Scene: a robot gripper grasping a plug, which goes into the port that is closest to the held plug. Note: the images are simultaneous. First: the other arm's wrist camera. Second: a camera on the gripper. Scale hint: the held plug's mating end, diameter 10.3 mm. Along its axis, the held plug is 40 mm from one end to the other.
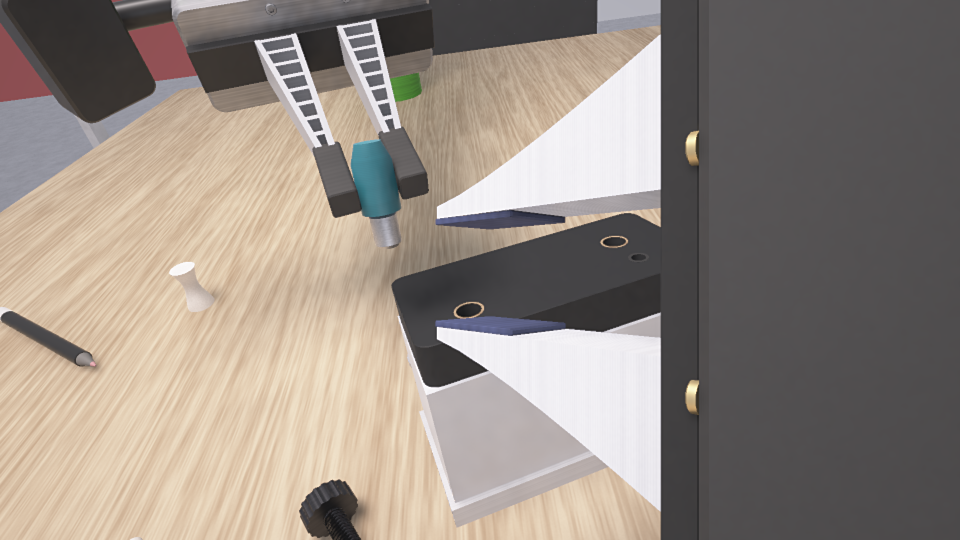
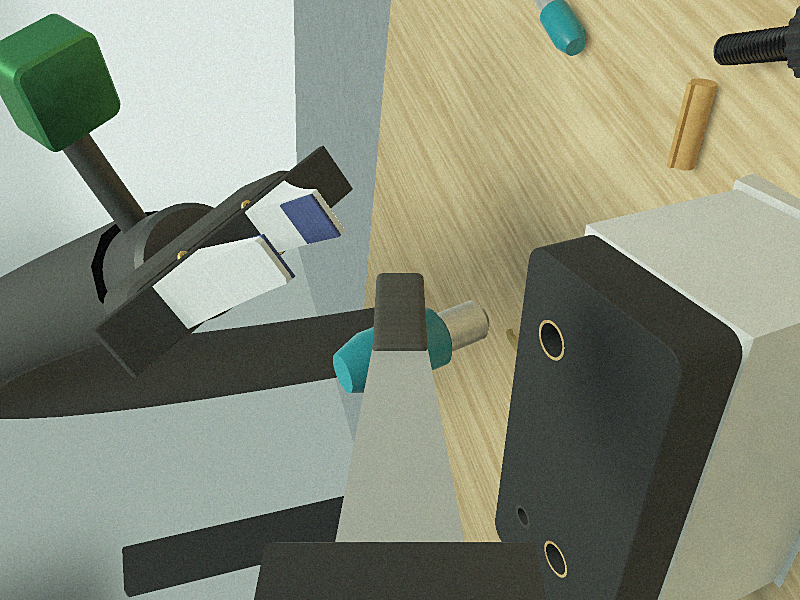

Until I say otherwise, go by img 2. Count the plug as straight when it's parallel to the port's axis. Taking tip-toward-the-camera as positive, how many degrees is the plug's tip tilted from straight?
-2.2 degrees
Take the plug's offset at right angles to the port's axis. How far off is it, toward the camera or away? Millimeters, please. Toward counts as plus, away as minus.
+23.1 mm
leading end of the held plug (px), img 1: (389, 246)
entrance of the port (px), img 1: (468, 310)
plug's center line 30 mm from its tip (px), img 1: (372, 168)
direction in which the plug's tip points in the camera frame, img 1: [0.14, 0.92, 0.37]
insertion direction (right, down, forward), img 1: [0.16, 0.87, 0.46]
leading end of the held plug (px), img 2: (480, 317)
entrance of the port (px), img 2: (551, 340)
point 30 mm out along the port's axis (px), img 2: (464, 366)
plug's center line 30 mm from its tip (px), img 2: (378, 359)
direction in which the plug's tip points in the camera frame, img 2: [0.86, -0.32, 0.41]
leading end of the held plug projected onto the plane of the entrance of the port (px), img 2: (584, 289)
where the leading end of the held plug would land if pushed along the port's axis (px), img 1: (408, 316)
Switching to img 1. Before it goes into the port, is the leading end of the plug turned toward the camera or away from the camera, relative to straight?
toward
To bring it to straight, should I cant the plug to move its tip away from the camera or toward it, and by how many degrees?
Tip away from the camera, 5.7°
